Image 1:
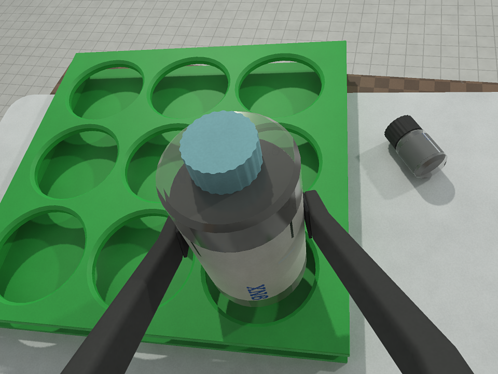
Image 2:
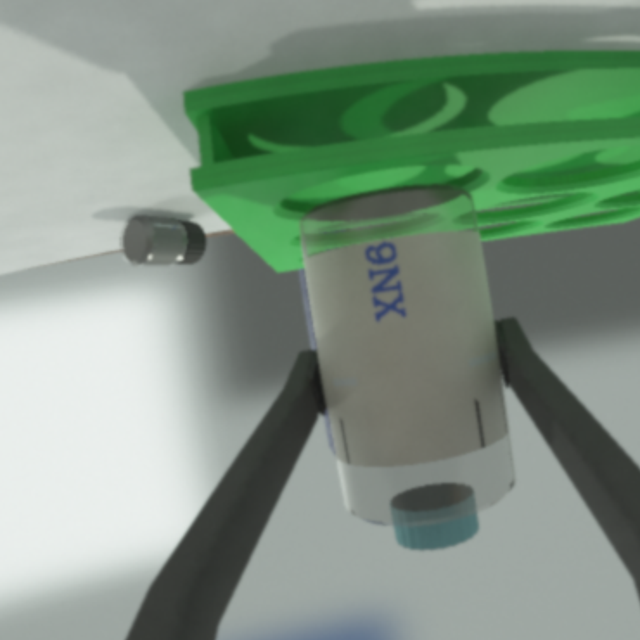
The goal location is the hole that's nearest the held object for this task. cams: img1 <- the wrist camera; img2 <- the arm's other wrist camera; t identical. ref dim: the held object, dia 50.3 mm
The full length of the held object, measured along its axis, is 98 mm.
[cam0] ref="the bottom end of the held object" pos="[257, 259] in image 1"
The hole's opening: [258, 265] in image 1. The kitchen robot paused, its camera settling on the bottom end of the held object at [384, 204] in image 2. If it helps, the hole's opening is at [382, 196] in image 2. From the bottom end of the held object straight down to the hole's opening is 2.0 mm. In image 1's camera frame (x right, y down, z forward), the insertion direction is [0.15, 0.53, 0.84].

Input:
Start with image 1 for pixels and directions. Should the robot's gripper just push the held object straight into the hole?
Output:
Yes. It's lined up and straight, so push it straight in.
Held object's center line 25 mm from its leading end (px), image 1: [250, 238]
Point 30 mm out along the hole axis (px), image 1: [250, 241]
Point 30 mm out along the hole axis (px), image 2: [399, 301]
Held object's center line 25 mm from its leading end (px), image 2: [398, 290]
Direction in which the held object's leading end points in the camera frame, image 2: [-0.16, -0.99, -0.01]
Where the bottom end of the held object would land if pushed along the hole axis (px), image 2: [383, 197]
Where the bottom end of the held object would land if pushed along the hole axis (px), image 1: [258, 260]

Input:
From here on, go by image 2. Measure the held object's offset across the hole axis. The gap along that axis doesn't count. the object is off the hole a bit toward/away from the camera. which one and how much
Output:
away, 2.6 mm

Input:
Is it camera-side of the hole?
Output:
No.
